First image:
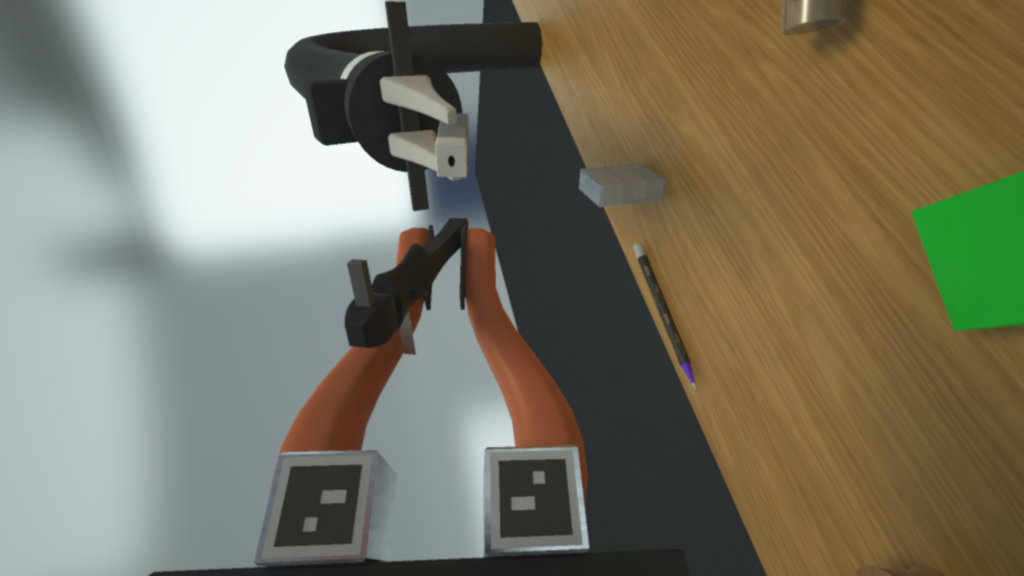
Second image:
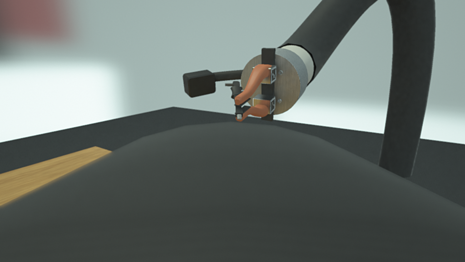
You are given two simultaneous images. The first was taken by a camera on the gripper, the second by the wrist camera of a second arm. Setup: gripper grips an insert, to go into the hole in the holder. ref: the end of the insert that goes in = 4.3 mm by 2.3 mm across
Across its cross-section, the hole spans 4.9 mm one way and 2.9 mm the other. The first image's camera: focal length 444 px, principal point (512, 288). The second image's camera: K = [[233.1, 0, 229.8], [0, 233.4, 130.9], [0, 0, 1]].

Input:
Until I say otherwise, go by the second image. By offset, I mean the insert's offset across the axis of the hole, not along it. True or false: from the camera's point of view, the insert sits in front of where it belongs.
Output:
False
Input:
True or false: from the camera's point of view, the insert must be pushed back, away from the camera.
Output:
False
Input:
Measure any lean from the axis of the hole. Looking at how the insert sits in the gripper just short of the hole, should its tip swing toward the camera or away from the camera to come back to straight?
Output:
Its tip should swing 13° toward the camera.
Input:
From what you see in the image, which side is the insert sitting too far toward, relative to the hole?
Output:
The left
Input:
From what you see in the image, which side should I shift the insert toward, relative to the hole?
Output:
The right
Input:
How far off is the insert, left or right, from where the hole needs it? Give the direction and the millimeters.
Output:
3 mm left
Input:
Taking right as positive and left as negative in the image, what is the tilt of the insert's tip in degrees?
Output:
15°
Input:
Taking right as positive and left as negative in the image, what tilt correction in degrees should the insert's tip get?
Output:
-15°
